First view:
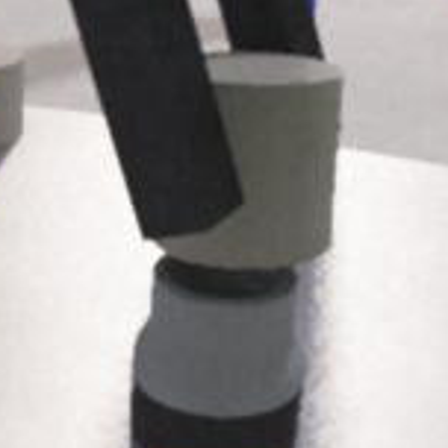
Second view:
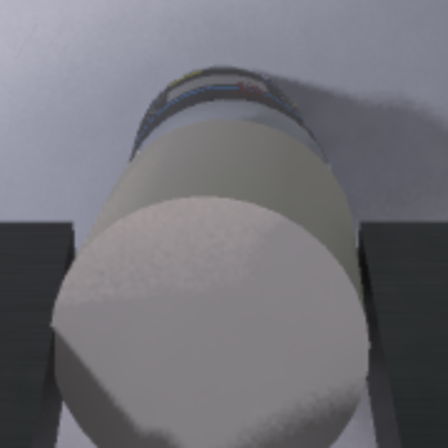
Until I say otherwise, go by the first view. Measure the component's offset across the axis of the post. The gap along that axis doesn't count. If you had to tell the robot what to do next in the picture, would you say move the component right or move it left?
I'd say move it left.
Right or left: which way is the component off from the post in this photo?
It's off to the right.
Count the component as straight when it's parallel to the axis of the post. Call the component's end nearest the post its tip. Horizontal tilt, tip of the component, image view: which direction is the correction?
Left
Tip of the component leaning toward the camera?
Yes
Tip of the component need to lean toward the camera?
No
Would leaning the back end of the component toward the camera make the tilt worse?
No
